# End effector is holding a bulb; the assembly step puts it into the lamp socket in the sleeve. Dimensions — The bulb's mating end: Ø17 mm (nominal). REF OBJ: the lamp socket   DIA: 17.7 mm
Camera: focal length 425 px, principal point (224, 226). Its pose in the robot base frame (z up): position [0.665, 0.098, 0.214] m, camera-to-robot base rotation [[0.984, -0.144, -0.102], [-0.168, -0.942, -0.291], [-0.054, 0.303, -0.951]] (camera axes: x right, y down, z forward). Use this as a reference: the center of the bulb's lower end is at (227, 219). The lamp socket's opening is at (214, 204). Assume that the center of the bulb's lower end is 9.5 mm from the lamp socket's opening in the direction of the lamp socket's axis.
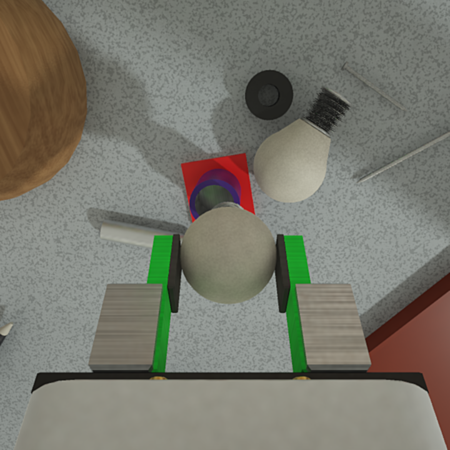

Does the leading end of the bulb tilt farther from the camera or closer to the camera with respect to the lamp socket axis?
closer
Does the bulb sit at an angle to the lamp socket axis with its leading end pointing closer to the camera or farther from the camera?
closer
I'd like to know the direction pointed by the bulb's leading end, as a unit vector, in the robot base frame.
[-0.05, 0.05, -1.00]
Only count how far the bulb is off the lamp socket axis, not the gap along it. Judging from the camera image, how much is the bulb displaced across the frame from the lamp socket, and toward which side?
7.0 mm toward the right
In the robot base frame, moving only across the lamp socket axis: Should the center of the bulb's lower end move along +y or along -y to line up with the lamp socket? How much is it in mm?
+y, 5.1 mm
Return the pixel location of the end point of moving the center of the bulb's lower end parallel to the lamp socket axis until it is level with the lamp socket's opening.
(228, 213)
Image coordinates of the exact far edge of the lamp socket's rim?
(210, 222)
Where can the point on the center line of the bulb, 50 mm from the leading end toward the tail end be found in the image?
(228, 271)
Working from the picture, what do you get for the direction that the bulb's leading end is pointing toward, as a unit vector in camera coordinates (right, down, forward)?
[0.00, -0.35, 0.94]
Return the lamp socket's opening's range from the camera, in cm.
19.0 cm
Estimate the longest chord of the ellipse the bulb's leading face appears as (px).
36 px
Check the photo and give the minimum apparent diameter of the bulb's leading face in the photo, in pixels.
34 px
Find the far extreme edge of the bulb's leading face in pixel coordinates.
(223, 235)
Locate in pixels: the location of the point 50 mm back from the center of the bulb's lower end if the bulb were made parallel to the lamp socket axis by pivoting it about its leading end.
(220, 265)
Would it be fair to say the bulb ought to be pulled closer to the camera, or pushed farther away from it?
pulled
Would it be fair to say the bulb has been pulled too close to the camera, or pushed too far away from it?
pushed
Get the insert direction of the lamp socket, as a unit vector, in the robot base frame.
[0.00, 0.00, -1.00]
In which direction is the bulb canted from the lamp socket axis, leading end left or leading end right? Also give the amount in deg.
left, 4°
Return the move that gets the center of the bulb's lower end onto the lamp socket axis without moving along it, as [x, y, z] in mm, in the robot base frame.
[-5.5, 5.1, 0.0]
